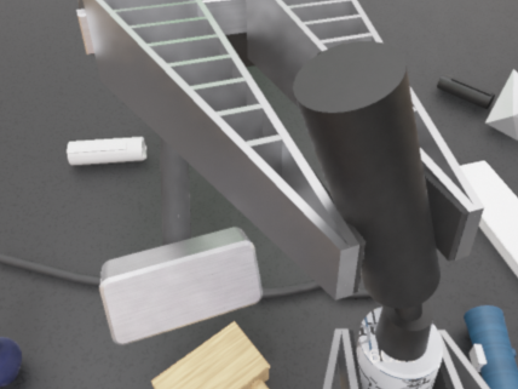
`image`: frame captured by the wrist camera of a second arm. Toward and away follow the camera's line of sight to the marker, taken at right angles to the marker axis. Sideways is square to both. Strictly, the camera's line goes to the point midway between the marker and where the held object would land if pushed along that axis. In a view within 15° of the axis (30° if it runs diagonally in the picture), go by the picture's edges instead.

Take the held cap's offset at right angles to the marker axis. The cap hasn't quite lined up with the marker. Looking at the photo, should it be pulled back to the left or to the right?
It should be pulled back to the right.
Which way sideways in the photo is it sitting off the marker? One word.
left
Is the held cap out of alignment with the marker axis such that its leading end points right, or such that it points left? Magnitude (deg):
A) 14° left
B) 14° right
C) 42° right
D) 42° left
B
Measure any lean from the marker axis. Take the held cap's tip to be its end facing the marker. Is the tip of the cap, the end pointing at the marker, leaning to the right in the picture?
Yes
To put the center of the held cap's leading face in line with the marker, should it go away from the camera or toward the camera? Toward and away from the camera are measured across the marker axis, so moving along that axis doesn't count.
away
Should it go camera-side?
No.
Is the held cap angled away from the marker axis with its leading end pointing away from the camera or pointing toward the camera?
away
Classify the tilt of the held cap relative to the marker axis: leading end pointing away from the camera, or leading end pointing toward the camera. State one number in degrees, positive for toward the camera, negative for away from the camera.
-14
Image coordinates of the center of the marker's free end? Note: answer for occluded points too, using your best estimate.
(413, 288)
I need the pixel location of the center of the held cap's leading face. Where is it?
(400, 273)
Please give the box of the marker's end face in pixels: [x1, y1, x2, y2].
[404, 281, 422, 295]
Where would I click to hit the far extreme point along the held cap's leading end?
(406, 242)
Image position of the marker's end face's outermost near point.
(412, 294)
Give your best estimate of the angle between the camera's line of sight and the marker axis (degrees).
42
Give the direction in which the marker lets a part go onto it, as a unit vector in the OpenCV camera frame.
[-0.01, 0.82, 0.57]
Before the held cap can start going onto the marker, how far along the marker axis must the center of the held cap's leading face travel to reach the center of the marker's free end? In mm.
6 mm
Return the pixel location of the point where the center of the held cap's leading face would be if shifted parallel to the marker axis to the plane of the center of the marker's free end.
(396, 294)
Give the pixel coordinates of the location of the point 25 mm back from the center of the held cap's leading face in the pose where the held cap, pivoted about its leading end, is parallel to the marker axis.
(421, 177)
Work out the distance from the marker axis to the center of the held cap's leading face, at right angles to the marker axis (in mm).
4
